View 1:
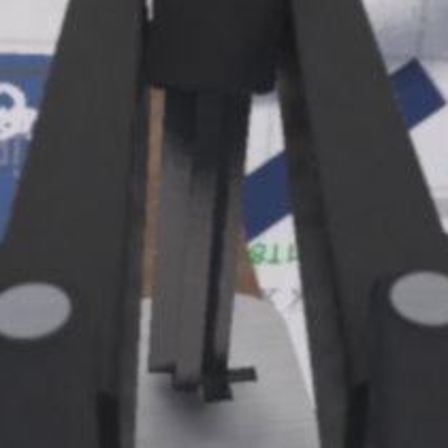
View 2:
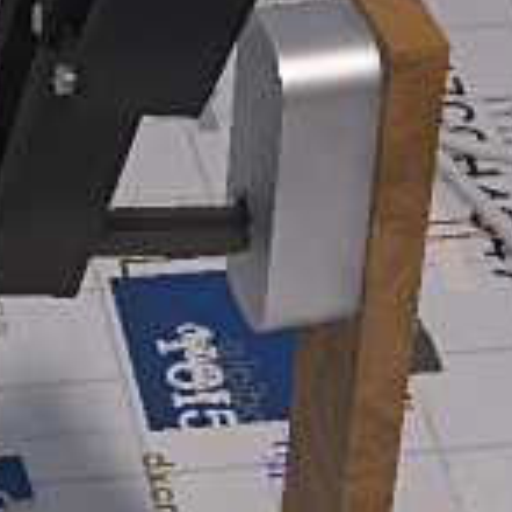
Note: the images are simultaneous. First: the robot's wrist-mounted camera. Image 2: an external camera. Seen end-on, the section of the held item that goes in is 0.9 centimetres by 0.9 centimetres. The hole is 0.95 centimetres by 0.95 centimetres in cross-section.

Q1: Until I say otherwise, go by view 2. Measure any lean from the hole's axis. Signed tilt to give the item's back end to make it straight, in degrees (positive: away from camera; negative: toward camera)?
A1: -2°
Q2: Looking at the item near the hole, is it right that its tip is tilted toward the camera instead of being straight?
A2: Yes
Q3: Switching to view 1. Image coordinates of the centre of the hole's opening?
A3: [214, 377]
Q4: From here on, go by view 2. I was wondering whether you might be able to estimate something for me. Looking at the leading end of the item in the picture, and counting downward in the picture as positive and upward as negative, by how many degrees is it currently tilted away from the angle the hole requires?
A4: +6°
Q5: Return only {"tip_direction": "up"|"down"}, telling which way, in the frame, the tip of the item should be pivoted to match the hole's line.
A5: {"tip_direction": "up"}
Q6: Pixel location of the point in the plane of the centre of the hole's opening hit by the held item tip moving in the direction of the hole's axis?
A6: [248, 228]
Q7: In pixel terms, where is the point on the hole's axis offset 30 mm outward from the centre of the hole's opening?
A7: [74, 235]
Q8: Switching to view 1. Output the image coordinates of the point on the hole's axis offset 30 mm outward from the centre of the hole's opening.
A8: [208, 129]
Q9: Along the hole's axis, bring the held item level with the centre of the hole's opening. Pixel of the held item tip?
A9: [187, 374]
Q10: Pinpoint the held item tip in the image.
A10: [186, 369]
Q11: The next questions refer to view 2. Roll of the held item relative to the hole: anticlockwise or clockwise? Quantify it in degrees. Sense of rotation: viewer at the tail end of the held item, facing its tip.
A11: 5 degrees clockwise
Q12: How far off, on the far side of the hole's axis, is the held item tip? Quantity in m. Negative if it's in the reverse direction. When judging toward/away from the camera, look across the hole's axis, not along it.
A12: -0.002
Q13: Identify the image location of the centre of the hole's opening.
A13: [243, 211]
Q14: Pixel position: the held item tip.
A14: [245, 228]
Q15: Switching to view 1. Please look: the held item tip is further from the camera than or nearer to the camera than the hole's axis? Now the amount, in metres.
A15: 0.001 m further
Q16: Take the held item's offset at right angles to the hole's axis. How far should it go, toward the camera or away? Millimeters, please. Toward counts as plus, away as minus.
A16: +1 mm
